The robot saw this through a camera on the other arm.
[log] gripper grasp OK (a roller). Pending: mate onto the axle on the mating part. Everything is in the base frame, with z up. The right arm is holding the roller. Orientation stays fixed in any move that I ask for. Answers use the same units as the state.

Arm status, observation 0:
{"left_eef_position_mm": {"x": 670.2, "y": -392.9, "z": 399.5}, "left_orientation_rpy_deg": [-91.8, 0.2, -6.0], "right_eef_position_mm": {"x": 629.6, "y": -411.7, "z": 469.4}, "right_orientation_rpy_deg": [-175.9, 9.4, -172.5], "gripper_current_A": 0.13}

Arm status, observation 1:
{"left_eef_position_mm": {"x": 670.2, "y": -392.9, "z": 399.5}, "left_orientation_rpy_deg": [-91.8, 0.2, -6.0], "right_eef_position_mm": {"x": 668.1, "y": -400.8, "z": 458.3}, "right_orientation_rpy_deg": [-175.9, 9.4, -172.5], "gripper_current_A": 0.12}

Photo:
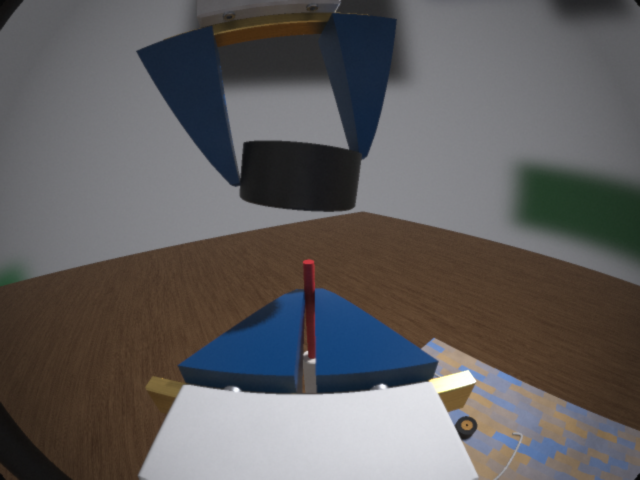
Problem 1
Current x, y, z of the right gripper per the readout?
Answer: {"x": 668.1, "y": -400.8, "z": 458.3}
